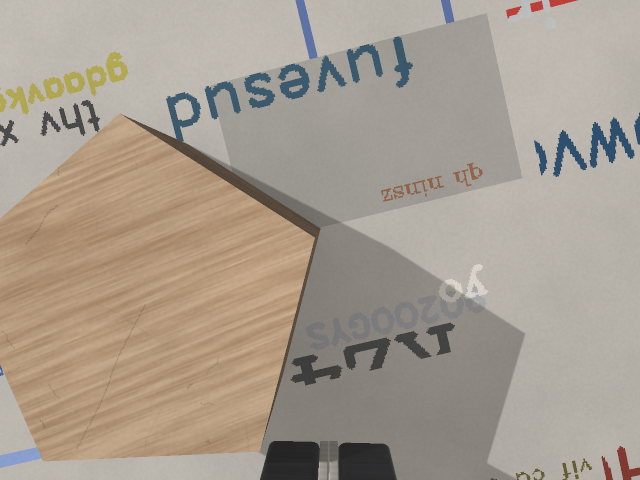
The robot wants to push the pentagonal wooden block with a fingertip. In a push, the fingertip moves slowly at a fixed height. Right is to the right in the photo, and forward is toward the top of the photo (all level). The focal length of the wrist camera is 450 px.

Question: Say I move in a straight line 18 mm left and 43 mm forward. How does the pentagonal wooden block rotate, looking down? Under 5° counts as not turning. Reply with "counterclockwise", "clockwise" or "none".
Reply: counterclockwise

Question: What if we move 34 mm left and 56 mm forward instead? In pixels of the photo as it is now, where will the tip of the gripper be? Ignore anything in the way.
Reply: [180, 227]
